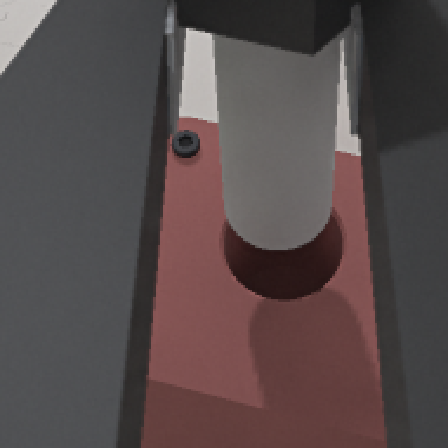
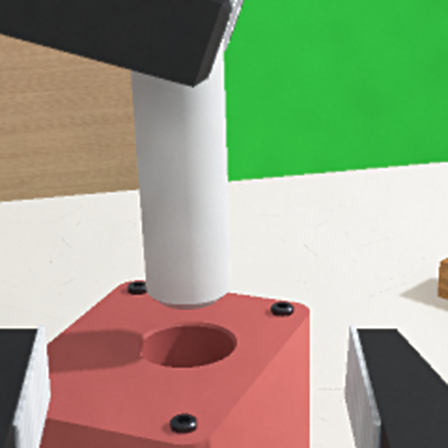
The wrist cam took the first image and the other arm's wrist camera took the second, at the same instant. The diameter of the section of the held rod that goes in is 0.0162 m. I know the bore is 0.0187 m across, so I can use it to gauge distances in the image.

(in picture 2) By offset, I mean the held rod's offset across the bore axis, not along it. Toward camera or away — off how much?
0.7 mm away from the camera.

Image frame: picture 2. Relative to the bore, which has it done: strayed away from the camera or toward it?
away

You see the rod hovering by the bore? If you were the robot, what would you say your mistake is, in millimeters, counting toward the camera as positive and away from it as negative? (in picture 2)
-0.7 mm

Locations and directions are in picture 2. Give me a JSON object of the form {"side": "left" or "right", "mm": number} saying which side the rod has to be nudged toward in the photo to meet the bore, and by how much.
{"side": "left", "mm": 0.9}

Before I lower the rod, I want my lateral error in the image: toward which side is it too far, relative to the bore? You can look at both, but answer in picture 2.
The right.

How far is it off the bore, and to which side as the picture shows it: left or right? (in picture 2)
0.9 mm to the right
